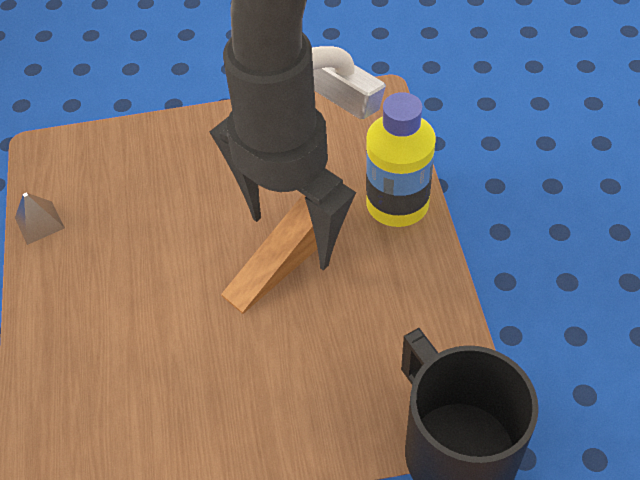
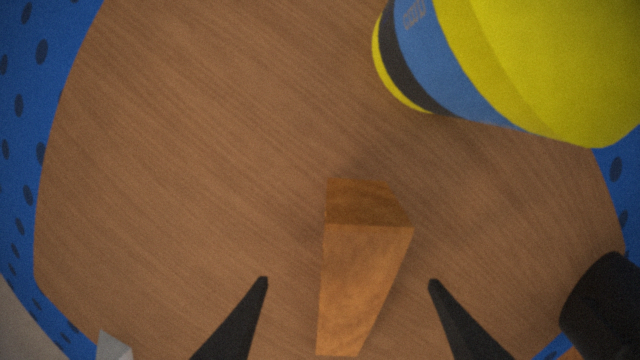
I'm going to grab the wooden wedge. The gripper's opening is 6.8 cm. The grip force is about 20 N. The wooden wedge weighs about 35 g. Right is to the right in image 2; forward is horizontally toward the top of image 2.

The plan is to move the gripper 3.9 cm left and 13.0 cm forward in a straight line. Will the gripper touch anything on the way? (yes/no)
yes
